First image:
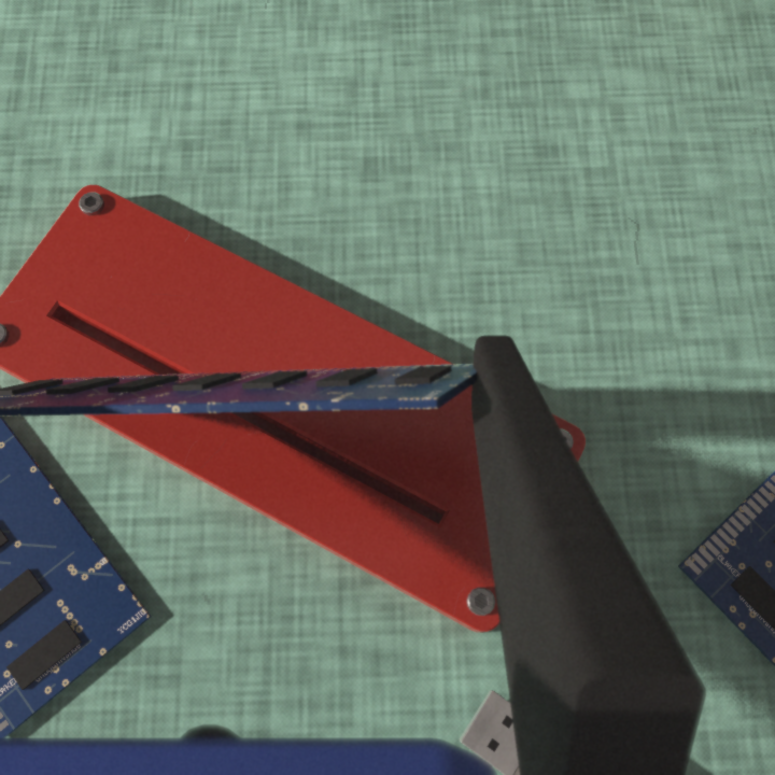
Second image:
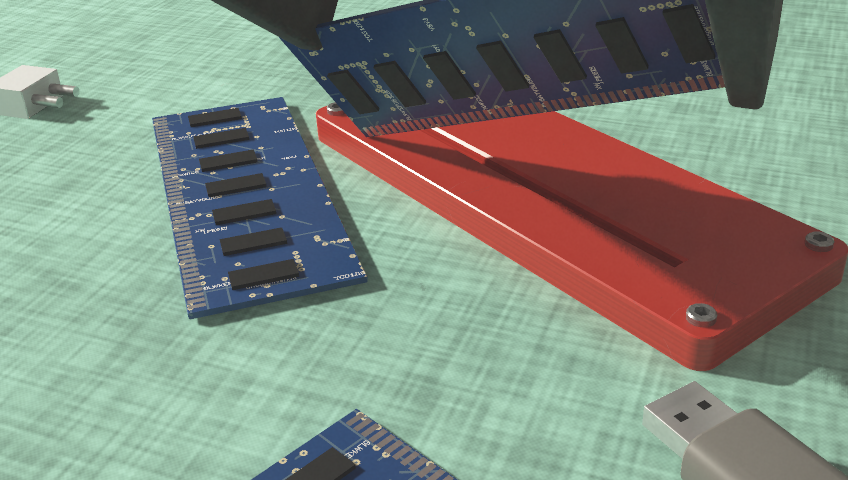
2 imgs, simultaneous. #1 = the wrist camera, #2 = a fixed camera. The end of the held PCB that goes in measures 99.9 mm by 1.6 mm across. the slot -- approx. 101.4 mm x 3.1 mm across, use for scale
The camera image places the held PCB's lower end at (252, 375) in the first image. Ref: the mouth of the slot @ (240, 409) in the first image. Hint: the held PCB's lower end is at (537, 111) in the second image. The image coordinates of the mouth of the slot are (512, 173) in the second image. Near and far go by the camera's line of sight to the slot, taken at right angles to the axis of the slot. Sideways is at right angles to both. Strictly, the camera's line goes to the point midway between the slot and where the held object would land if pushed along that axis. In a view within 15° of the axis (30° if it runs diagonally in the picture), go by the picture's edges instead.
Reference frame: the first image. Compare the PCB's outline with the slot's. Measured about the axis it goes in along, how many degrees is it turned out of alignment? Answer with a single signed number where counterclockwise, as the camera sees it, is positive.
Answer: +28 degrees

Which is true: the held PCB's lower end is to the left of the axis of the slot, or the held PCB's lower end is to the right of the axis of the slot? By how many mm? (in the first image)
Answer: right, 5.6 mm

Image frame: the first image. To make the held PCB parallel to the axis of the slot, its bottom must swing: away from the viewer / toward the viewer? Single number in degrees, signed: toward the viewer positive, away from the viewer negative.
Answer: 15

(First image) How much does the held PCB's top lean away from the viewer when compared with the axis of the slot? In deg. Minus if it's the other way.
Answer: -15

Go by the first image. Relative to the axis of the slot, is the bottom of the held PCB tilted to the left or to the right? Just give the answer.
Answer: right
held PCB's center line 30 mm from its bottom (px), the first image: (171, 400)
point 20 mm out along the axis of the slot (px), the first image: (224, 381)
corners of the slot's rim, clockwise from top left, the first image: (62, 306), (440, 508), (434, 520), (54, 317)
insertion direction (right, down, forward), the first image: [0.00, 0.31, 0.95]
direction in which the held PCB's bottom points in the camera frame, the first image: [0.32, -0.16, 0.94]
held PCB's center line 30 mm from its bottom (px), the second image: (478, 22)
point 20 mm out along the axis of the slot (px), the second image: (513, 97)
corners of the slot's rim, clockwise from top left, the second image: (386, 110), (395, 107), (679, 256), (669, 262)
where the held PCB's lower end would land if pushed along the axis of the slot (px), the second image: (535, 172)
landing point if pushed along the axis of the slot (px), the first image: (263, 398)

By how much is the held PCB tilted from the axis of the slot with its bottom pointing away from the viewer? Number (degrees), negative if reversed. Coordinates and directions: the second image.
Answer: 21

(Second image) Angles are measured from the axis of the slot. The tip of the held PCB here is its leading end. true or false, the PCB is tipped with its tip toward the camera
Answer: false
